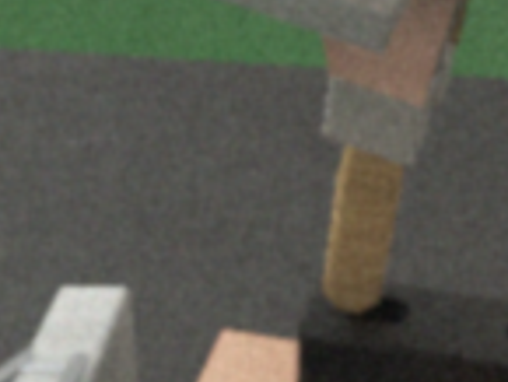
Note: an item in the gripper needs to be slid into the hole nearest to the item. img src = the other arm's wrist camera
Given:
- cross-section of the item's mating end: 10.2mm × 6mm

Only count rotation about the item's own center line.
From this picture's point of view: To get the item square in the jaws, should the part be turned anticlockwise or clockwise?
clockwise
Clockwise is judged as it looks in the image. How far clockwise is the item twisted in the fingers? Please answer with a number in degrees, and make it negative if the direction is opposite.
-13
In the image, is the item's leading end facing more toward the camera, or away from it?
away
